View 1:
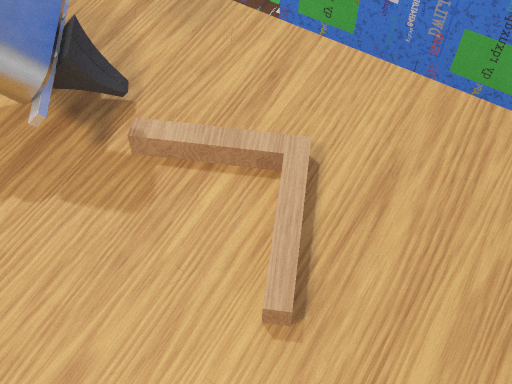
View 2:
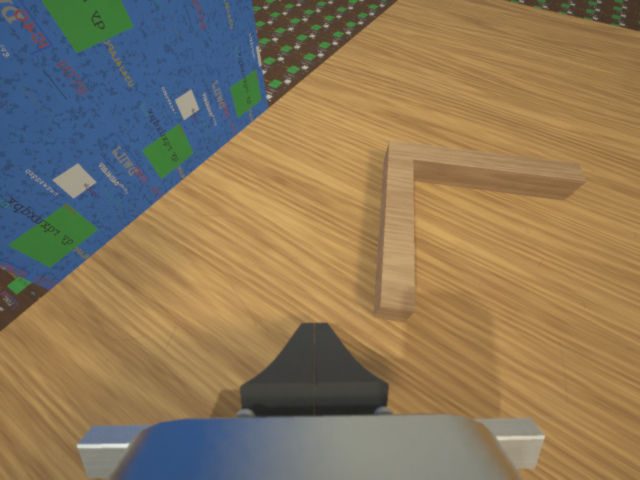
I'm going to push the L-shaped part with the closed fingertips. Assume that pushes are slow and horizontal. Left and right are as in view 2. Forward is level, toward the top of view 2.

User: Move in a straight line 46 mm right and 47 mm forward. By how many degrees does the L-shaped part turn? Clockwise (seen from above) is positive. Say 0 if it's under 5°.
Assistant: -14
